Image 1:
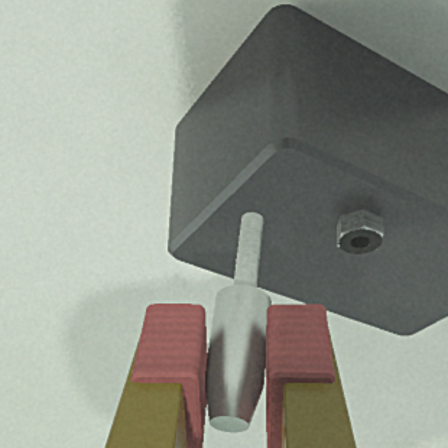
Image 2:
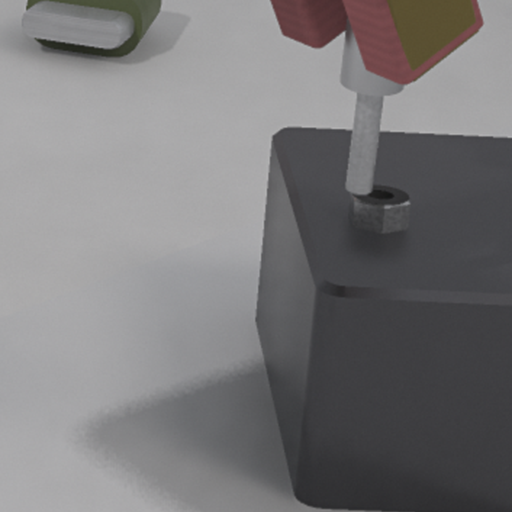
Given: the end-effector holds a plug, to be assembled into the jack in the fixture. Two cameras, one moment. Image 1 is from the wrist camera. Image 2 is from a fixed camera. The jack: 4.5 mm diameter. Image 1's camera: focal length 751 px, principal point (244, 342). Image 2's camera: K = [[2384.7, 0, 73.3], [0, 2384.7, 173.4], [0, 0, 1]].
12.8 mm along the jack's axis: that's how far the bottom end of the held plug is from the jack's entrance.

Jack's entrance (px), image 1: (360, 241)
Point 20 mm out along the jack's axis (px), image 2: (392, 81)
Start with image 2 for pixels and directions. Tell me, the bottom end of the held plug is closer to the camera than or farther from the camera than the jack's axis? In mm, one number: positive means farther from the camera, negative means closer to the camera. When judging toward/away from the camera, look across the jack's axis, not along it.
-35
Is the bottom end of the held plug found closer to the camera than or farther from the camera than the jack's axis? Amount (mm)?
Closer, 35 mm
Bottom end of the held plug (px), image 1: (252, 216)
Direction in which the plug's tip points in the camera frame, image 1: [0.10, -0.87, 0.49]
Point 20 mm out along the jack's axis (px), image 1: (366, 322)
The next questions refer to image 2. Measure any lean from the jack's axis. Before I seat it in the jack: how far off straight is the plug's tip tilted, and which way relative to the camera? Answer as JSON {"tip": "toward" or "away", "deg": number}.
{"tip": "away", "deg": 6}
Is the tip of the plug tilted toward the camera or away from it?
away
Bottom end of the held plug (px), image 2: (358, 192)
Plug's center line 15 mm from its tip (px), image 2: (369, 101)
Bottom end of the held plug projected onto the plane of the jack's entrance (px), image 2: (350, 269)
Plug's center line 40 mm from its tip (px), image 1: (229, 420)
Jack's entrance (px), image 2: (380, 195)
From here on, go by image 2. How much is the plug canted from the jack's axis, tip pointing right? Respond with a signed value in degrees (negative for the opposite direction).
-1
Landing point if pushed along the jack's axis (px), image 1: (253, 161)
